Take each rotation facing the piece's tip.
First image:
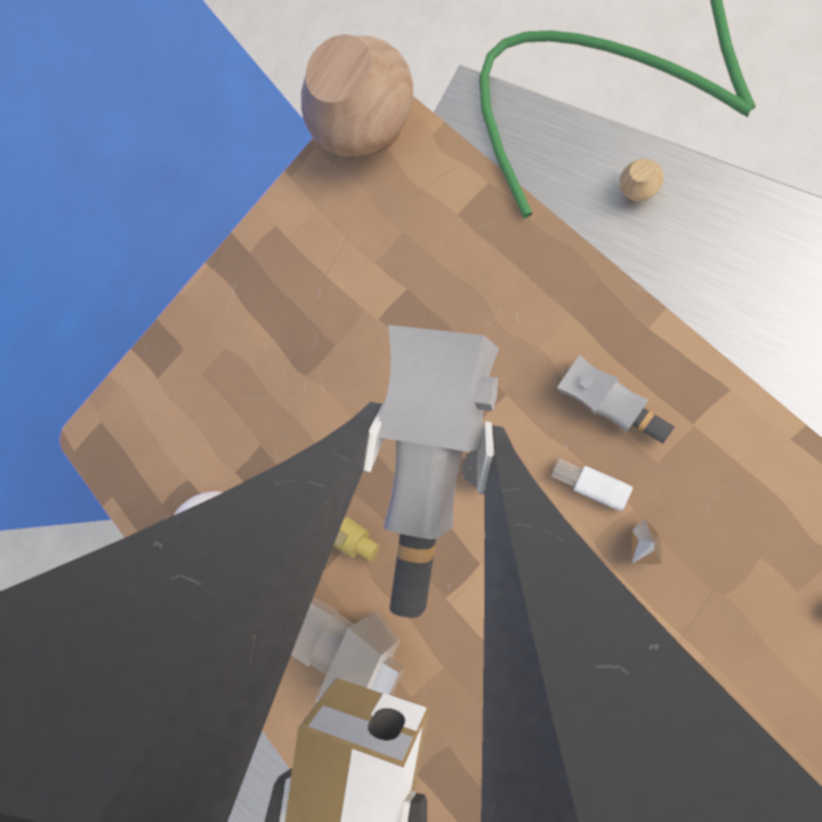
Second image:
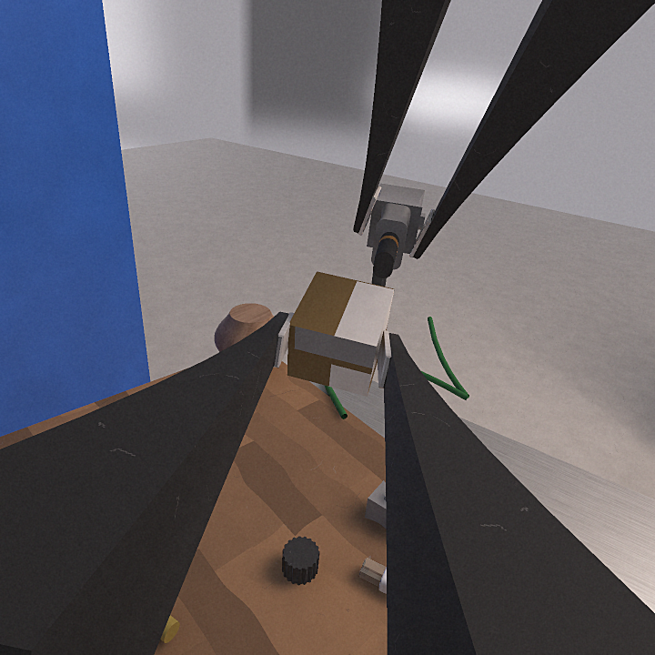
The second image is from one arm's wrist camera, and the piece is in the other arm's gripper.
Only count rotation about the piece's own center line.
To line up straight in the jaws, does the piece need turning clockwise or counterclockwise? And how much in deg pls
Clockwise, 14°
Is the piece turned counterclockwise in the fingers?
Yes
